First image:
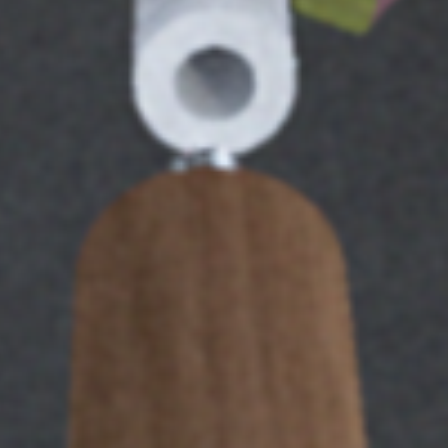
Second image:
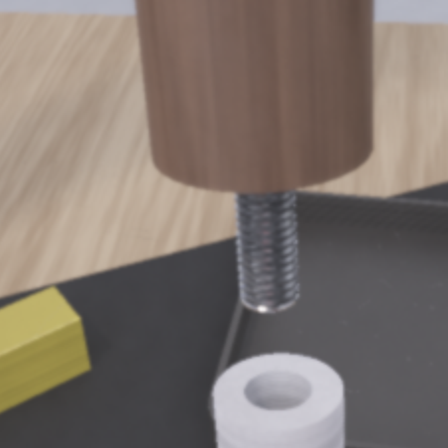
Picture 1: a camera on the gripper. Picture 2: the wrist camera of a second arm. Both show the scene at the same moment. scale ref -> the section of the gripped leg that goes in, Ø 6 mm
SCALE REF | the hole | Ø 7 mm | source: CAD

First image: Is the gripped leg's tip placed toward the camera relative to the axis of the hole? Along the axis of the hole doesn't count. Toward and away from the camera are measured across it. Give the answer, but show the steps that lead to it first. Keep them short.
The first image: leading end at x=205, y=175, hole at x=214, y=84
The second image: leading end at x=269, y=298, hole at x=278, y=389
Let g be the gap along the axis, d the offset away from the first image's camera, and s the offset to the right in the first image
s ≈ -1.1 mm
In the first image it looks 7.1 mm out along the axis: 0.47 g + 0.88 d + 0.01 s = 7.1
In the second image it looks 9.2 mm out along the axis: 0.81 g + 0.53 d - 0.24 s = 9.2
Solving: g = 8.8 mm, d = 3.4 mm
Final answer: no
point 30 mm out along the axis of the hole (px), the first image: x=224, y=284
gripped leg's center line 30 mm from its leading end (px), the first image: x=213, y=392
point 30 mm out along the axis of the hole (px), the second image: x=264, y=109
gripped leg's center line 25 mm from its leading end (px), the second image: x=257, y=55
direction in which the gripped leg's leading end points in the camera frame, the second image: [0.05, 0.88, 0.47]
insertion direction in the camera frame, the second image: [0.05, 0.88, 0.47]
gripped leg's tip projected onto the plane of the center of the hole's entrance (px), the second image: x=273, y=370
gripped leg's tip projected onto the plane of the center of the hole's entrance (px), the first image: x=203, y=120
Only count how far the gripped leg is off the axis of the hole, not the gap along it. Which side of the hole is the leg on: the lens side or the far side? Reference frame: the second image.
the far side
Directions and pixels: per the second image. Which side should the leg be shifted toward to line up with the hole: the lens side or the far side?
the lens side
